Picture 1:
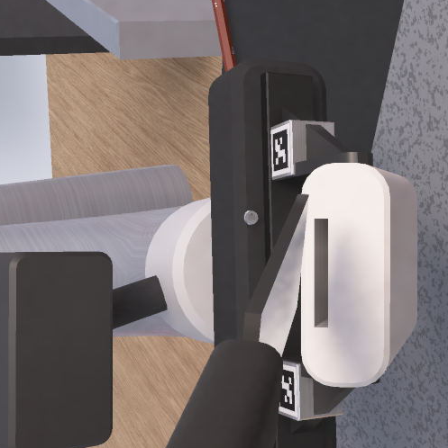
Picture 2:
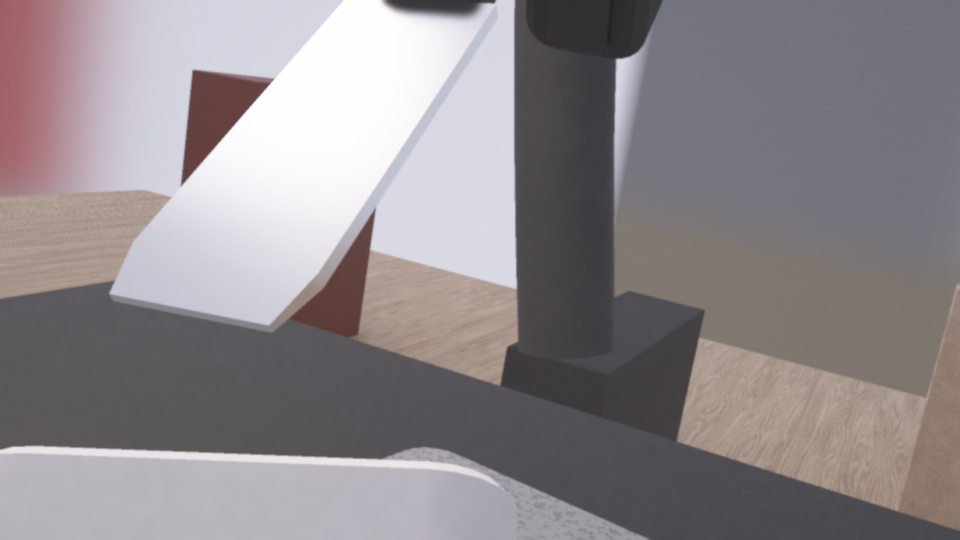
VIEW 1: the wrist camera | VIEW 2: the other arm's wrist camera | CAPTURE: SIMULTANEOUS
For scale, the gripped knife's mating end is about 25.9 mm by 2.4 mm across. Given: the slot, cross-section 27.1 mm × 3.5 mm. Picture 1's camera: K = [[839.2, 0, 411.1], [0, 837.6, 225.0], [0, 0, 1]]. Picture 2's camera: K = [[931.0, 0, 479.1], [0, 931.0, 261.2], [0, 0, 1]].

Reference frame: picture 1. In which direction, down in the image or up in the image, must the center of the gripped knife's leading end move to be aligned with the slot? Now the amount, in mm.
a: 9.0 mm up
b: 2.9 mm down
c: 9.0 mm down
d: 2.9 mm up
c
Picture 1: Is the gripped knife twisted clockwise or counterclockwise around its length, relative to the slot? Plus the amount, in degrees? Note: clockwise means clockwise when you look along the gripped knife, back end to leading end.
clockwise, 9°
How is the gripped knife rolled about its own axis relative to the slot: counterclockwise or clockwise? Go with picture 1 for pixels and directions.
clockwise
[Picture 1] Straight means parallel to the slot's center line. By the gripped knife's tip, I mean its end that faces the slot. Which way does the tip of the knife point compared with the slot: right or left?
Left
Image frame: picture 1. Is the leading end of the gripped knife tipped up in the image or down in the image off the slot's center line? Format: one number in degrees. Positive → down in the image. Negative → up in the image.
-17
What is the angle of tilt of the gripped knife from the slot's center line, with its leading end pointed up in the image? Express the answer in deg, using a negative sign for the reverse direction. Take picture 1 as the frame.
17
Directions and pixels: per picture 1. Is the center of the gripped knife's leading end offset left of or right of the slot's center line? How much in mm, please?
left, 0.5 mm
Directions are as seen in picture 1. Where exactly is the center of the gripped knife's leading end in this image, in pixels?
(301, 239)
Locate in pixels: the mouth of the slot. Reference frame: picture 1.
(321, 273)
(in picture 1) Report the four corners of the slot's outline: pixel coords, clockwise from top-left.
(314, 218), (328, 218), (328, 327), (314, 327)
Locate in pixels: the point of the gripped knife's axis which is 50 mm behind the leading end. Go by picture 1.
(265, 338)
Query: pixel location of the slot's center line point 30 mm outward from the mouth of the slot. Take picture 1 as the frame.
(291, 284)
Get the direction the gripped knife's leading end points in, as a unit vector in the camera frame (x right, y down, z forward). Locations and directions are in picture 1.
[0.00, -0.32, 0.95]
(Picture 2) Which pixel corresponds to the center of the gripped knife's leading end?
(188, 312)
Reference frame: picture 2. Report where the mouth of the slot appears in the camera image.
(232, 471)
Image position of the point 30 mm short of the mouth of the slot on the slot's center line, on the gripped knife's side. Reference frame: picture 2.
(285, 239)
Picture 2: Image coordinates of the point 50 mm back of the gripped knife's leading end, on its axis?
(373, 69)
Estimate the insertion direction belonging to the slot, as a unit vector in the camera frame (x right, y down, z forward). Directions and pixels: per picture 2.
[-0.05, 0.79, -0.61]
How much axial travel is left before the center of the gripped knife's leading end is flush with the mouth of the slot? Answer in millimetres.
18.6 mm
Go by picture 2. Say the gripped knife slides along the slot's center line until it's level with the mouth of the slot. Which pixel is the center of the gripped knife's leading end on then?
(143, 466)
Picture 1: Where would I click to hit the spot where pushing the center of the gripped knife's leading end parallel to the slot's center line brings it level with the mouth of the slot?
(319, 236)
